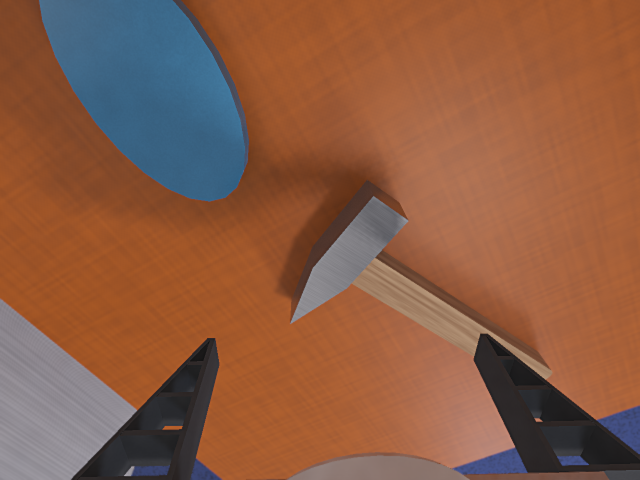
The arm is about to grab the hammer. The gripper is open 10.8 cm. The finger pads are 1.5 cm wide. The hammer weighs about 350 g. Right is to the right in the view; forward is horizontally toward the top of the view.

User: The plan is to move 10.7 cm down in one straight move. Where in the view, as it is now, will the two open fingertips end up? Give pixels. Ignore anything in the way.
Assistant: (250, 231) and (415, 230)

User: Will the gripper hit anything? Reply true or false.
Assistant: true

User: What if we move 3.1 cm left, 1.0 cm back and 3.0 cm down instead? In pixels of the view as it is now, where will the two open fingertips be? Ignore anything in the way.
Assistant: (168, 323) and (387, 320)

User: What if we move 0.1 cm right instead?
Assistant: (219, 351) and (478, 346)
